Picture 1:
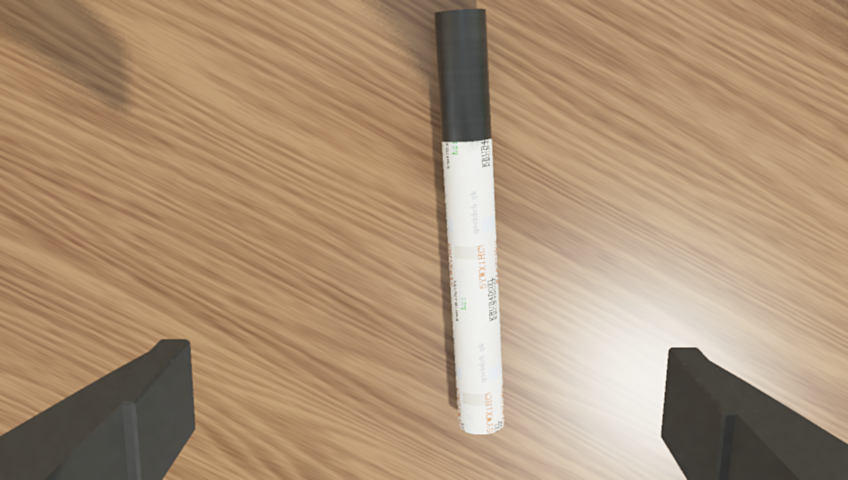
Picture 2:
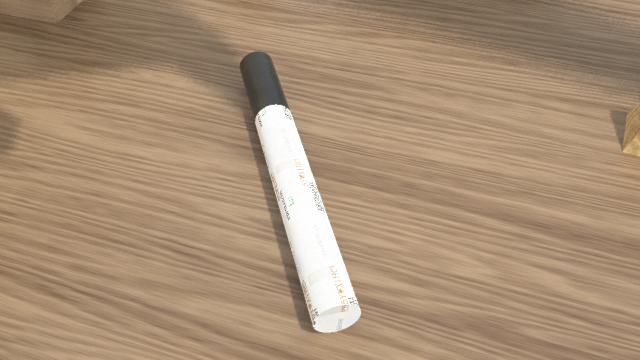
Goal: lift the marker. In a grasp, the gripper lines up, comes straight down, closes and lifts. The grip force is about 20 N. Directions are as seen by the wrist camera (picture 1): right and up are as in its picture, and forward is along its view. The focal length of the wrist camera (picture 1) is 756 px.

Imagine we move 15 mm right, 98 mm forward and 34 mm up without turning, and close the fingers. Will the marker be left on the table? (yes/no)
no
